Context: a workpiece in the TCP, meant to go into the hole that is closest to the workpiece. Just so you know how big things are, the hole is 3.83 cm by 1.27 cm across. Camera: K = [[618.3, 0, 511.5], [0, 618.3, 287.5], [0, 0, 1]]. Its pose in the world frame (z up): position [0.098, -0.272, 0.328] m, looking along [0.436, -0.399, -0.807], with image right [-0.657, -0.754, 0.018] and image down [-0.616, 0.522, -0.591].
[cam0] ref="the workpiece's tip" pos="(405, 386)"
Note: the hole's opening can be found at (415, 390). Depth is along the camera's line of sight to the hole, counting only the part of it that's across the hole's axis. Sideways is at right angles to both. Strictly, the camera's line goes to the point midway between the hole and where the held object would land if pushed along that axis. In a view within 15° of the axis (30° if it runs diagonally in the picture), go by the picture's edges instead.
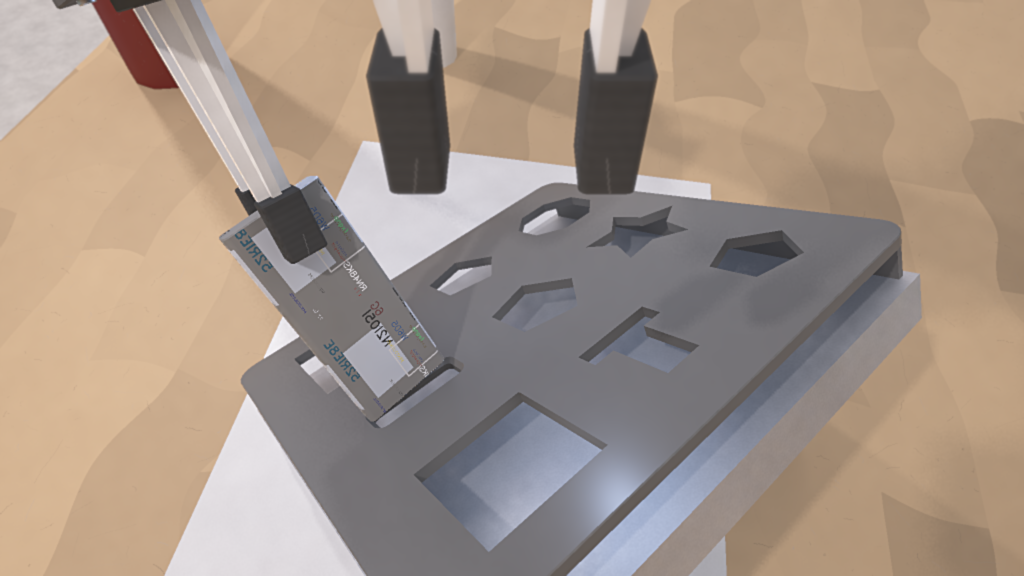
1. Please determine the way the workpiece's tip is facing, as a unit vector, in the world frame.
[-0.57, -0.12, -0.81]
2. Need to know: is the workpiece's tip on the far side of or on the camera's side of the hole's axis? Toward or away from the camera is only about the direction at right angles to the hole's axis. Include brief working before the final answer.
Tip at (405, 386), hole at (415, 390)
Gap along the axis ≈ 2.5 mm
Pushed straight in, it lands at (407, 391)
Its miss has a component of 3.3 px away from the camera
Scale that way ≈ 1.33 px/mm
Offset = 3.3 / 1.33 = 2.5 mm
Final answer: Far side
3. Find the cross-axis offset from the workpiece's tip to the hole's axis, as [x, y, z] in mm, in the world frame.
[-2.6, -2.2, 1.6]
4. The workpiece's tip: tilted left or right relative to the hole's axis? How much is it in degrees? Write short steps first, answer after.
Tip at (405, 386)
50 mm back along its center line: (331, 289)
If it were straight, that would be at (347, 281)
The difference has a component of 18.4 px left
At about 2.87 px/mm, that's 18.4 / 2.87 = 6.4 mm
Its rear end leans asin(6.4 / 50) = 7° that way, so its tip points right
Final answer: Right, 7 deg
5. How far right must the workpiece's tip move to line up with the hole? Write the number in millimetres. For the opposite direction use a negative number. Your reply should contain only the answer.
+2.8
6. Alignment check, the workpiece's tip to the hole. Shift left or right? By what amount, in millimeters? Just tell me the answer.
Right, 2.8 mm
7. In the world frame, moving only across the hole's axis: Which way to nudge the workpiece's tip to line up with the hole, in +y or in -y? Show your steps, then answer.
Move right ≈ 2.8 mm, along [-0.18, -0.98, 0.11]
Move away from the camera ≈ -2.5 mm, along [0.83, -0.22, -0.52]
y: 2.8 × -0.98 + -2.5 × -0.22 = -2.2 mm
Final answer: -y
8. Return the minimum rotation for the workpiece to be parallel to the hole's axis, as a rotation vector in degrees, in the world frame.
[6, -3, -4]
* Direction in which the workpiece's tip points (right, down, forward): [0.45, 0.77, 0.45]
